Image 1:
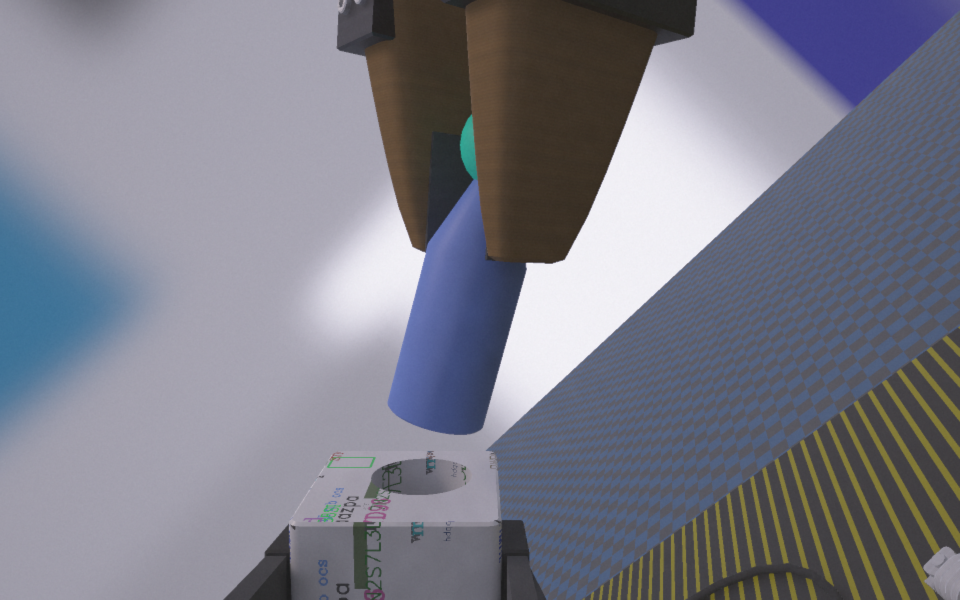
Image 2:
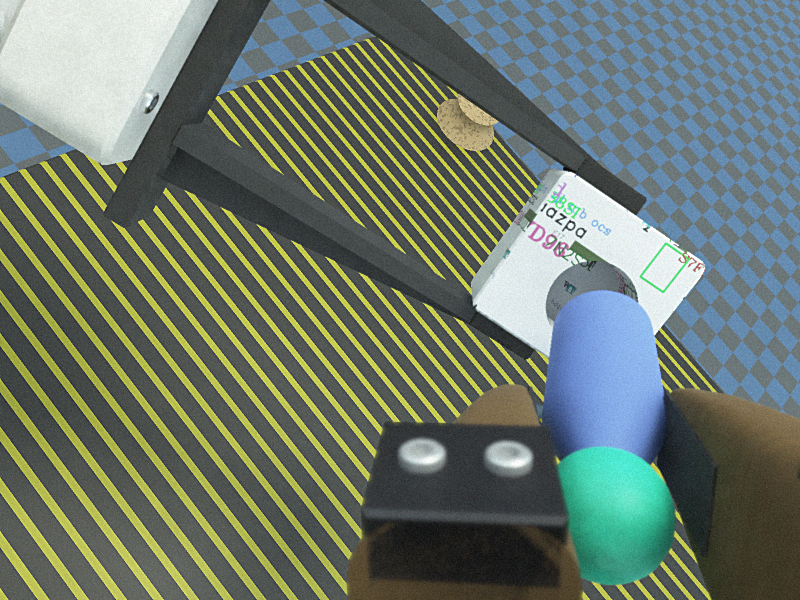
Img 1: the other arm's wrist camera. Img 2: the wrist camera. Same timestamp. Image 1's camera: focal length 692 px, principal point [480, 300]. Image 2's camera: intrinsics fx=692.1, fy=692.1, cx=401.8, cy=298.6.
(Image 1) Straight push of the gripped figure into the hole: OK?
Not yet. Swing the gripped figure's rear end 14.8° to the left and 3.4° further from the camera, pivoting on its leading end. Move the gripped figure 2.8 mm to the left and 1.6 mm nearer to the camera. Then slide it straight in.
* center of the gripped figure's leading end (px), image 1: [435, 415]
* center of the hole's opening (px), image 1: [421, 475]
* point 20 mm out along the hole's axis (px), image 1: [420, 378]
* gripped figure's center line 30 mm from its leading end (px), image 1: [473, 273]
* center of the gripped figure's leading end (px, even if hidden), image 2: [601, 334]
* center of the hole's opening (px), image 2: [591, 305]
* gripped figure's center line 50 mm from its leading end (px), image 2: [604, 487]
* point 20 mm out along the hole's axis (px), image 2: [611, 329]
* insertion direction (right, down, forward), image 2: [0.08, -0.22, 0.97]
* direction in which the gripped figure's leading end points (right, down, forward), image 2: [0.25, -0.40, 0.88]
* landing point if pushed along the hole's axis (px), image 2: [590, 319]
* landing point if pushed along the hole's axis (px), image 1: [435, 472]

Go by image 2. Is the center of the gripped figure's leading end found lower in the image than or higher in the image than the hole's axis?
lower
